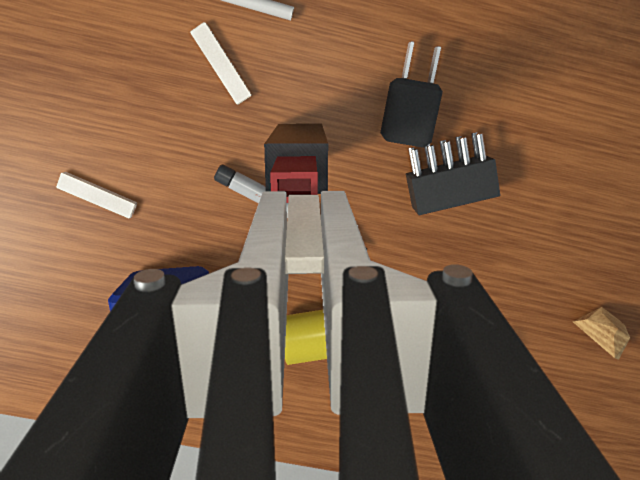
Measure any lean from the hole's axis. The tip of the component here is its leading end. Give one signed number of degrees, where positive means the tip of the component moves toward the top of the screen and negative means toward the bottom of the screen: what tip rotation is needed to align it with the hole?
-8.7
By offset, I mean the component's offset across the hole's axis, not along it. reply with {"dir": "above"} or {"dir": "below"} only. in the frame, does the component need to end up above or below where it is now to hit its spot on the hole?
{"dir": "above"}
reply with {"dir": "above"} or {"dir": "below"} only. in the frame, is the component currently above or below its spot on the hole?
{"dir": "below"}
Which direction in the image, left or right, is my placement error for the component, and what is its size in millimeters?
Right, 2.7 mm
